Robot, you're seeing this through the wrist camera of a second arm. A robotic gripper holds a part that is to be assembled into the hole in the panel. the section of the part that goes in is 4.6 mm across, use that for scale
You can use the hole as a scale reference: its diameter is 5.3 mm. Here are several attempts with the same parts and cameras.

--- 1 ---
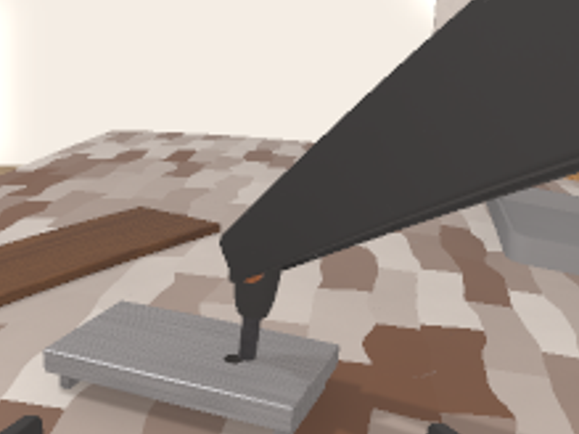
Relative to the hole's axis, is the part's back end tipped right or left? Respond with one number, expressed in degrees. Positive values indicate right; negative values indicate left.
3
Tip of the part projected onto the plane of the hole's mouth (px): (246,359)

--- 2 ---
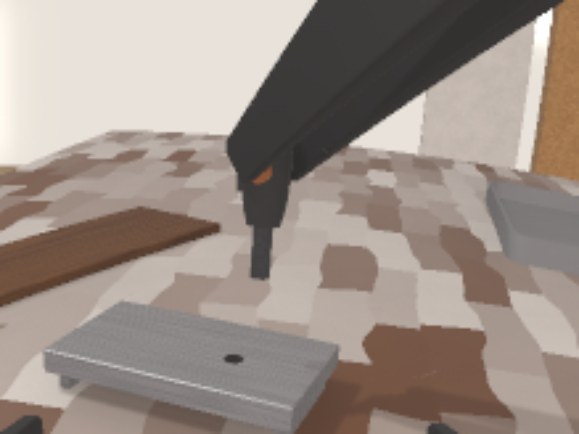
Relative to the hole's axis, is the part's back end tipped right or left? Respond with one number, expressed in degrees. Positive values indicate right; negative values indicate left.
0
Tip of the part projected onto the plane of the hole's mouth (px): (254,365)

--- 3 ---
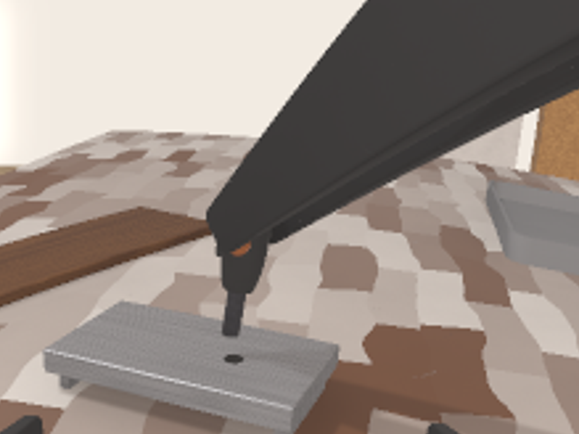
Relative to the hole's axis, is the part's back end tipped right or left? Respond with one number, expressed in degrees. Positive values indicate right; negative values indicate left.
6
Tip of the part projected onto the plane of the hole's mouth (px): (229,356)

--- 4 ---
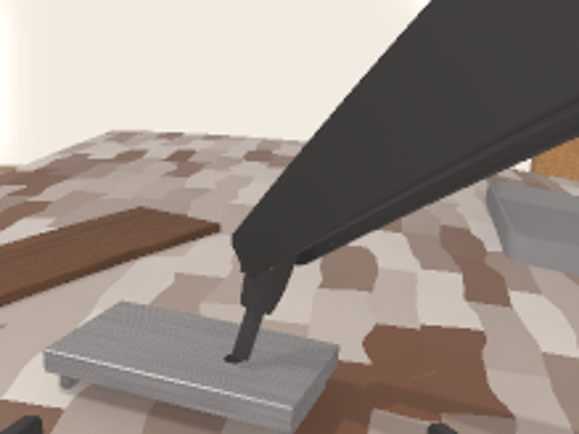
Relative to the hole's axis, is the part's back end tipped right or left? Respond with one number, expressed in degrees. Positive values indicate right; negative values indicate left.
15
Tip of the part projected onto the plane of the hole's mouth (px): (239,365)

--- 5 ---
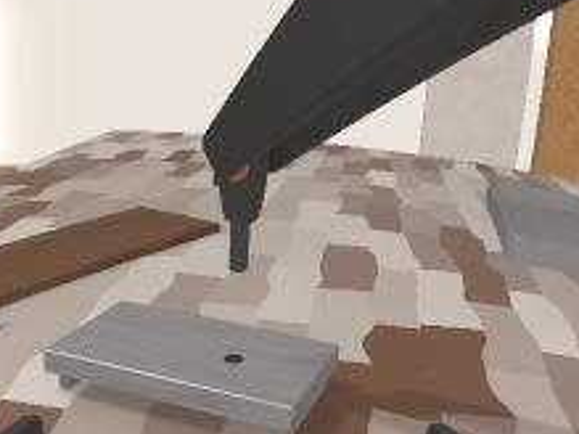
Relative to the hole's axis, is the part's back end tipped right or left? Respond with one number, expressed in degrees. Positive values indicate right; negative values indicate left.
0
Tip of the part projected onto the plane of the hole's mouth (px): (233,358)

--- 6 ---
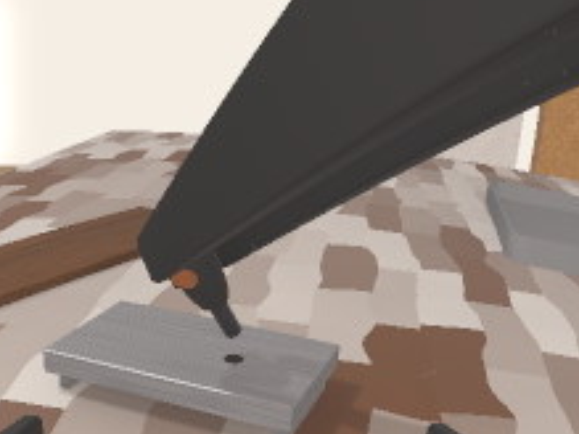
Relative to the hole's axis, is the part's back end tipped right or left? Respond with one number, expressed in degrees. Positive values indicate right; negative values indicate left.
-23
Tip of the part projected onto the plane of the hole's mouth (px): (232,355)

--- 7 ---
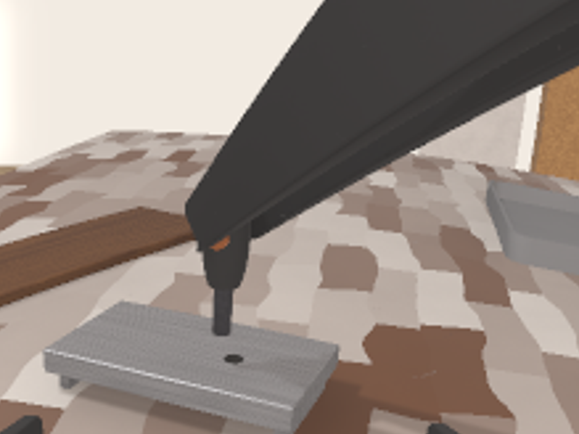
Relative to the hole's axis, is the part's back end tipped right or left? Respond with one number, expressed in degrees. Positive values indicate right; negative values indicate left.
1
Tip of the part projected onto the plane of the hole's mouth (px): (220,365)

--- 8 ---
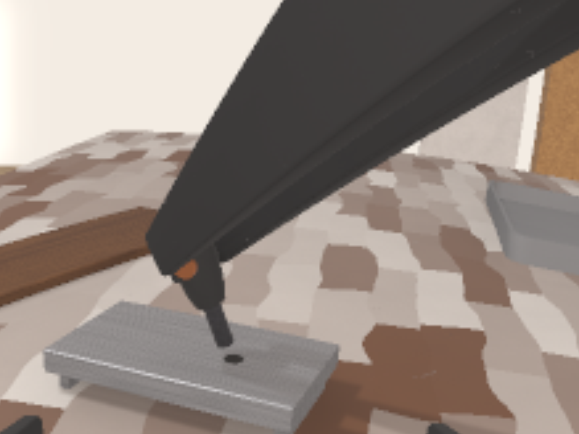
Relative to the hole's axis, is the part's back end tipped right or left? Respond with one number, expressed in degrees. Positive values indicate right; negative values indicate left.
-19
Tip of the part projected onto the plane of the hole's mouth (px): (224,354)
